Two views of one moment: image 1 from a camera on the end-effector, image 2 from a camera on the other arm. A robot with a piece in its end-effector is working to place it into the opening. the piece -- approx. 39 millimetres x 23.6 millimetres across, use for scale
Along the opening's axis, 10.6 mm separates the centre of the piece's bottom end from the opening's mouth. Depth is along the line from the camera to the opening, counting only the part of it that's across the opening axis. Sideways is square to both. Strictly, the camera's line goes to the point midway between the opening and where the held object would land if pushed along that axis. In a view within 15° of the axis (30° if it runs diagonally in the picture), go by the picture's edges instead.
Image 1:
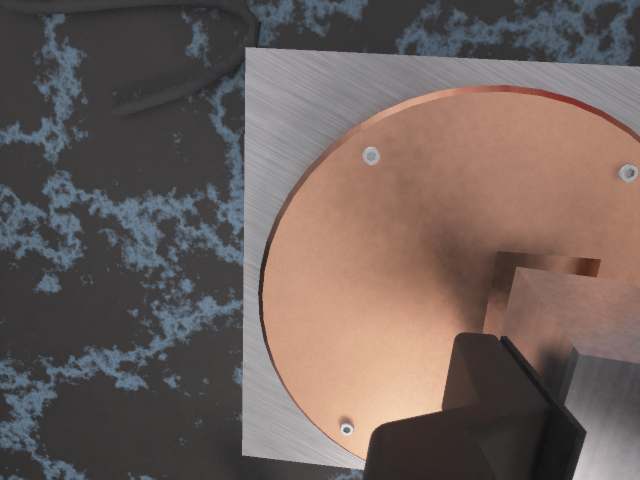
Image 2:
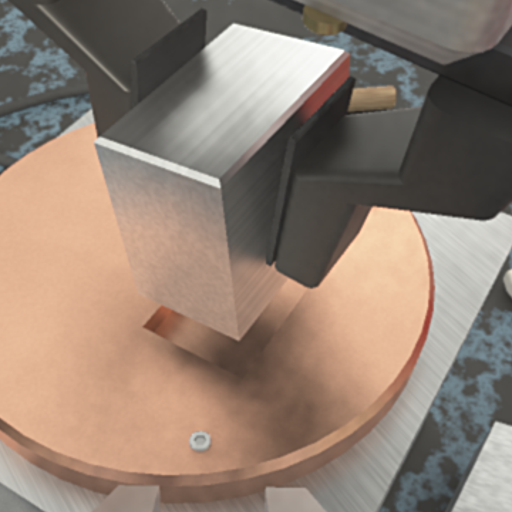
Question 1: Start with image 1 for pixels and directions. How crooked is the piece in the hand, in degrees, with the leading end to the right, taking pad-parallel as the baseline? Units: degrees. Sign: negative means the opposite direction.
10

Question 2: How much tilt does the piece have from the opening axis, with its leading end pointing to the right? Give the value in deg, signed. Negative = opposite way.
4

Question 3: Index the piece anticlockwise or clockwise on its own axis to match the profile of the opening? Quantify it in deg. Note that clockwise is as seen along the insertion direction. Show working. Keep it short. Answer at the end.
Across its leading end, its midline runs from (501,343) to (602,359)
Matched to the opening, that would run from (500,344) to (602,358)
So it's rolled about 2° clockwise
So: Anticlockwise, 2°

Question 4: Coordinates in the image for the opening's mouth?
(532,328)

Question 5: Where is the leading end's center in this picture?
(550,351)

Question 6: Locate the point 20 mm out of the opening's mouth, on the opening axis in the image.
(568,373)

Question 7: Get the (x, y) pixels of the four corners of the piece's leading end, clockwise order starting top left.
(518,269), (626,283), (580,427), (485,409)

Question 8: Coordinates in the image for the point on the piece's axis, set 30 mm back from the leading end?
(607,444)

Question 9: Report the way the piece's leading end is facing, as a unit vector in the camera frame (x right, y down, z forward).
[0.19, -0.28, 0.94]

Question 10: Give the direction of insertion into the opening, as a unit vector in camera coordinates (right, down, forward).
[0.09, -0.28, 0.96]

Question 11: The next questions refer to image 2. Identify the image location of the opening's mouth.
(241,288)

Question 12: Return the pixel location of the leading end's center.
(242,254)

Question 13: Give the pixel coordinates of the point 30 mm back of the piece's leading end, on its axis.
(230,124)

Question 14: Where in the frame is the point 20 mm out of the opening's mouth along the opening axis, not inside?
(243,220)

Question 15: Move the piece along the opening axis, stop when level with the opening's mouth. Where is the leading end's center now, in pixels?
(242,289)

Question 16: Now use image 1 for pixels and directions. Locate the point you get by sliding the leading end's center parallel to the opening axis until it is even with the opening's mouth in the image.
(533,329)
